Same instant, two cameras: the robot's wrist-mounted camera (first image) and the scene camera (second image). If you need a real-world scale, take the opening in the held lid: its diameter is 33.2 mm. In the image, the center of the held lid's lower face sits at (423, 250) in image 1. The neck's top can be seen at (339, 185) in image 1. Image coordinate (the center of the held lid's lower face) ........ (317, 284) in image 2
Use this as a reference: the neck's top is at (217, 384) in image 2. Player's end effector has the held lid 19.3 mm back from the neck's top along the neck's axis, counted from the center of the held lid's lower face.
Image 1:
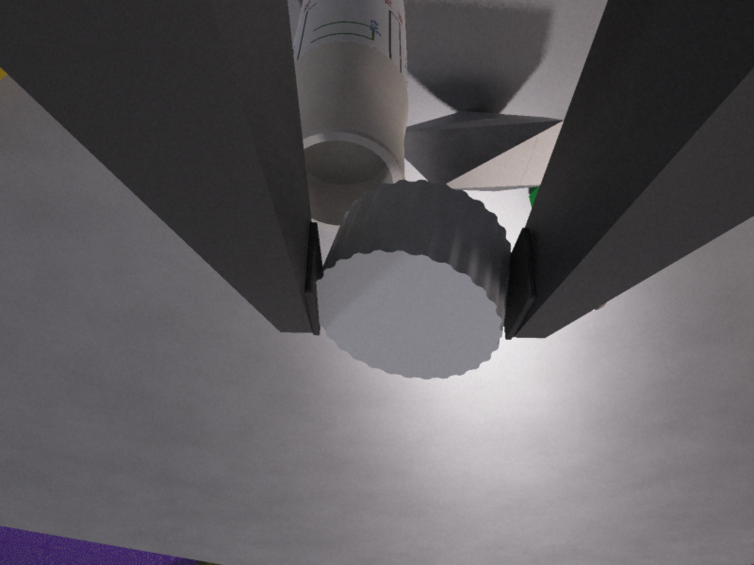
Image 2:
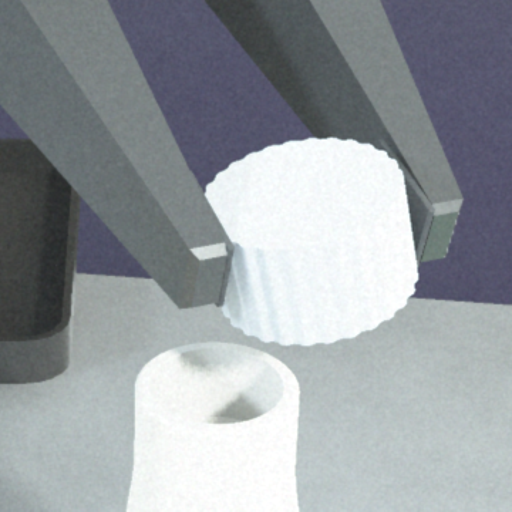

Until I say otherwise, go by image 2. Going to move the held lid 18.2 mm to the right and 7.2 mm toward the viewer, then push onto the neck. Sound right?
Not yet. That move goes the wrong way. Tilt the held lid's tail end 12° to the right and 5° away from the viewer, pivoting on its leading end. Shift the held lid 18.2 mm to the left and 7.2 mm toward the viewer. Then push it straight on.
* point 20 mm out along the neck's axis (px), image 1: (334, 244)
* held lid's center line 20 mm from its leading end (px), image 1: (405, 318)
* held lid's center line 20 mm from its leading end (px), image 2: (301, 195)
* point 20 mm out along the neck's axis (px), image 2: (220, 295)
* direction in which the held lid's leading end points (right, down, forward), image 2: [0.19, 0.86, 0.48]
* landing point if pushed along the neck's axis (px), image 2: (312, 369)
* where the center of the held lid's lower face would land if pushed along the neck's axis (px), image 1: (420, 193)
